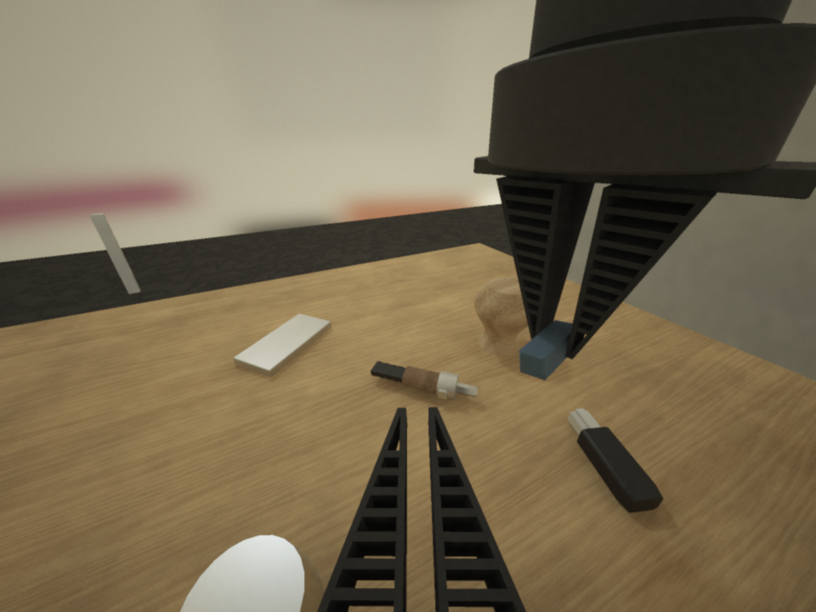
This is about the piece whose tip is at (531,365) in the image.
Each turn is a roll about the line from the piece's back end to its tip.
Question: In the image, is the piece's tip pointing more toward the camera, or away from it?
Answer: Toward
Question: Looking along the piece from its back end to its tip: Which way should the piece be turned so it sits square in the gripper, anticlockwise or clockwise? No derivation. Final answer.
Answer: Anticlockwise
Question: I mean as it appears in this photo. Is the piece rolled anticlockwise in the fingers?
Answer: Yes
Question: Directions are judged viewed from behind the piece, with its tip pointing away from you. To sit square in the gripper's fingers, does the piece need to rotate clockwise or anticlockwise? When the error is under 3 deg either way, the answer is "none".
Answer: Anticlockwise
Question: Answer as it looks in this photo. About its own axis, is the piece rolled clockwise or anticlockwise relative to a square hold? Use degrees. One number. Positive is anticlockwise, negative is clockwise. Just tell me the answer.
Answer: 12
